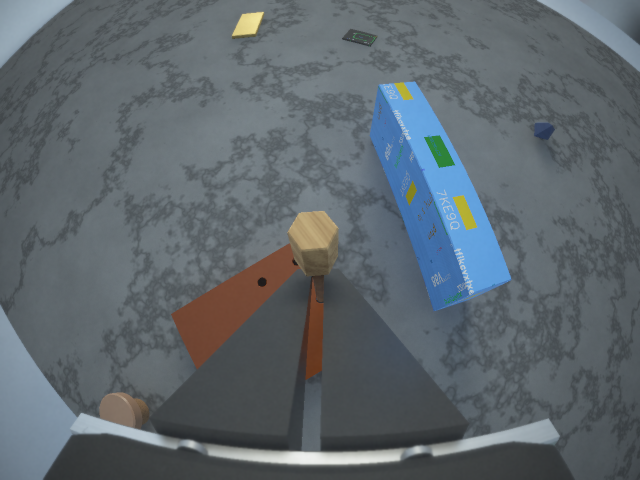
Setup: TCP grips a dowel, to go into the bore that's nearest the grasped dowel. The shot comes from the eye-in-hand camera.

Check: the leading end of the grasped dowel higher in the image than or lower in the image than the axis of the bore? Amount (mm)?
lower, 0.7 mm

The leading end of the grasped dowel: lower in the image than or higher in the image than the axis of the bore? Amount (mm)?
lower, 0.7 mm

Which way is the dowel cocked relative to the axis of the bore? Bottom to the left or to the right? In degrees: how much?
right, 1.2 degrees

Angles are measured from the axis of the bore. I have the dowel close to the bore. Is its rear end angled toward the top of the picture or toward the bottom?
Top
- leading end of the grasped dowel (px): (321, 297)
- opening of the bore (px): (320, 298)
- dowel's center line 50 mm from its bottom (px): (316, 259)
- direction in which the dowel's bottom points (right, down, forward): [0.03, 0.44, 0.90]
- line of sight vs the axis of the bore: 10.2 degrees

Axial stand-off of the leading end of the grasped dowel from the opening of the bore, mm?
Can't tell exactly from nearly end-on: probably 5 to 24 mm. A look from the side would help.
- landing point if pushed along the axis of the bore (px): (321, 299)
